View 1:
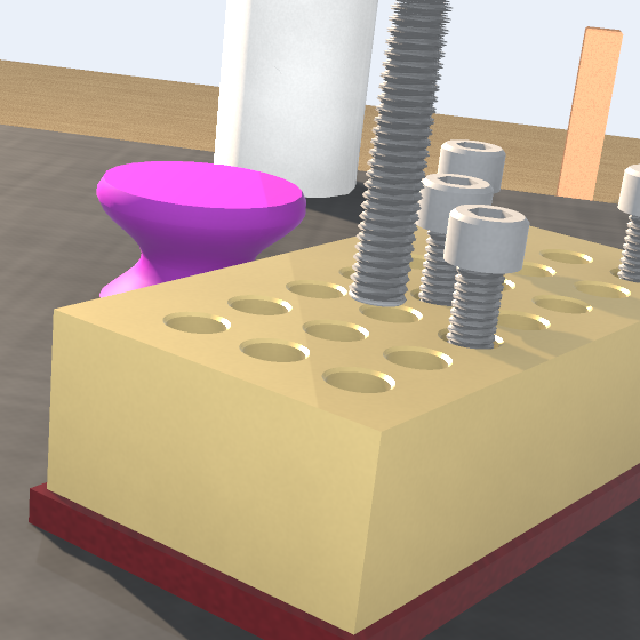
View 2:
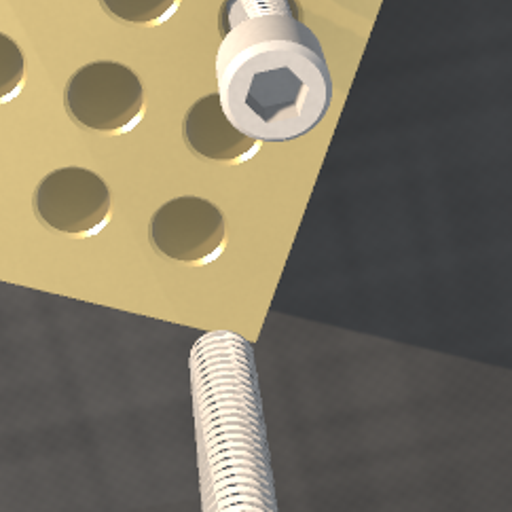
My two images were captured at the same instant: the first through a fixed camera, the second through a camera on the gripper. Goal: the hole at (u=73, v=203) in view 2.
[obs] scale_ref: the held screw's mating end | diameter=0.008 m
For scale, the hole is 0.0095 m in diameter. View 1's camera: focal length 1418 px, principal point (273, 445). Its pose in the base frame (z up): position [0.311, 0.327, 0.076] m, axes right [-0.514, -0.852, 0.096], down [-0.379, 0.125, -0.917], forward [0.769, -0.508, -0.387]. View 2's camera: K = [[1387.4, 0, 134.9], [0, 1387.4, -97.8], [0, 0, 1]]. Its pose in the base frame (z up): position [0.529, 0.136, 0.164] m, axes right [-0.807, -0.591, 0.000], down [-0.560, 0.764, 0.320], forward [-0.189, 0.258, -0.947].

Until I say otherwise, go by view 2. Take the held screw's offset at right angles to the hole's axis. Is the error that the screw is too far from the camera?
Yes
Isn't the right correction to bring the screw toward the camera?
Yes
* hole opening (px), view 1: (274, 349)
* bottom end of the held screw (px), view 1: (376, 298)
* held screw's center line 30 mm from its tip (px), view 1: (411, 70)
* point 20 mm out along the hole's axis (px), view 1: (287, 219)
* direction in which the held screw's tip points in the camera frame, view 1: [-0.12, 0.92, 0.36]
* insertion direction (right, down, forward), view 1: [-0.10, 0.92, 0.39]
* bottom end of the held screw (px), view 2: (221, 356)
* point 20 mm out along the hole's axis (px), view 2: (65, 293)
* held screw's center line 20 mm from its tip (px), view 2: (234, 467)
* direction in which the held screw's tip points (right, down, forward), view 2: [-0.01, -0.29, 0.96]
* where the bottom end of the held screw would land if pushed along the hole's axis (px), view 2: (214, 285)
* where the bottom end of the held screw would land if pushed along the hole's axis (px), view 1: (363, 402)
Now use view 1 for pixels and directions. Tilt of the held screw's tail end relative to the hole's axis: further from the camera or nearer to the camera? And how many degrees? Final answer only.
further, 2 deg
